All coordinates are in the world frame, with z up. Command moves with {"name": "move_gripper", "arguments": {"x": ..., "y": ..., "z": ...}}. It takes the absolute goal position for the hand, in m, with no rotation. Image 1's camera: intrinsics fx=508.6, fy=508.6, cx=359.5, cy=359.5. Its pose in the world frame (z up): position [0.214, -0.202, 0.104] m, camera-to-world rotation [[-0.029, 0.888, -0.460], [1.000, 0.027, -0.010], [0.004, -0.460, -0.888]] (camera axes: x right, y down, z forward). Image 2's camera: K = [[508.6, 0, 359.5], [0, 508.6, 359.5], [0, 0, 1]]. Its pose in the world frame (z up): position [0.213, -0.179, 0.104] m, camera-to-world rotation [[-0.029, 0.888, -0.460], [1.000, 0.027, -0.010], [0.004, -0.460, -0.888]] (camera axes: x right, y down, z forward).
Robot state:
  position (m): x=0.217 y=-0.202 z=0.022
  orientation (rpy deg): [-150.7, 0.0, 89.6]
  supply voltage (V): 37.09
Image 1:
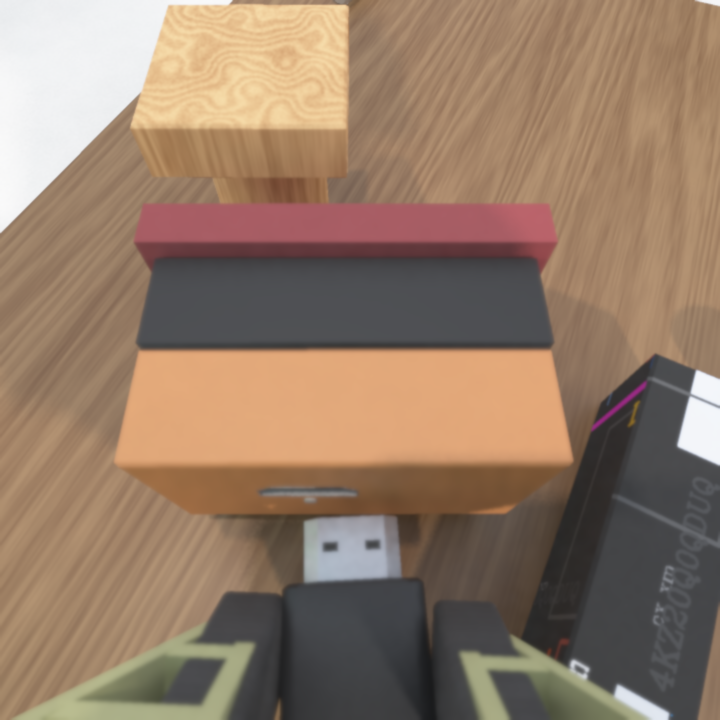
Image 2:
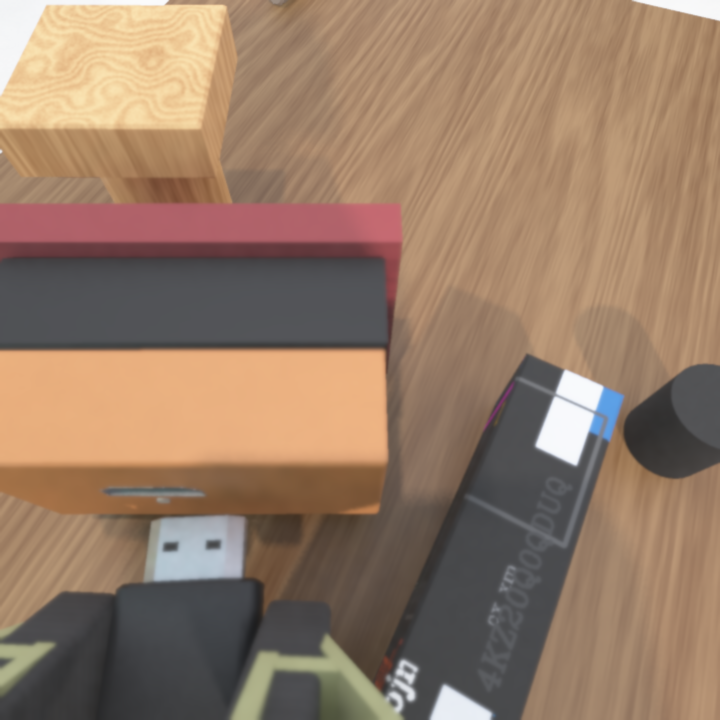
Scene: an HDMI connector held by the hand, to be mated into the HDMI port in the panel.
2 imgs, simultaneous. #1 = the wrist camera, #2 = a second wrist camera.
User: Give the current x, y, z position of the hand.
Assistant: x=0.217 y=-0.202 z=0.022
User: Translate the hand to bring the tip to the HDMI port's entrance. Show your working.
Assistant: Now at x=0.217 y=-0.202 z=0.022
Move by x=-0.003 y=-0.006 z=0.004
x: 0.217 - 0.003 = 0.214
y: -0.202 - 0.006 = -0.208
z: 0.022 + 0.004 = 0.026
So: {"name": "move_gripper", "arguments": {"x": 0.214, "y": -0.208, "z": 0.026}}
